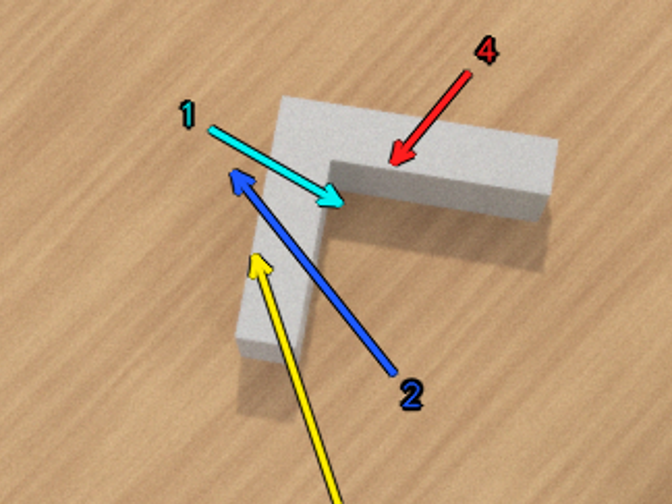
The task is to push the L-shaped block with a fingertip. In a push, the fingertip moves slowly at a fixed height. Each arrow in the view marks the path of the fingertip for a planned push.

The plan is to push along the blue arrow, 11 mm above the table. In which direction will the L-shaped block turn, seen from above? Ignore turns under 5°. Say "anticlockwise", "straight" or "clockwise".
clockwise
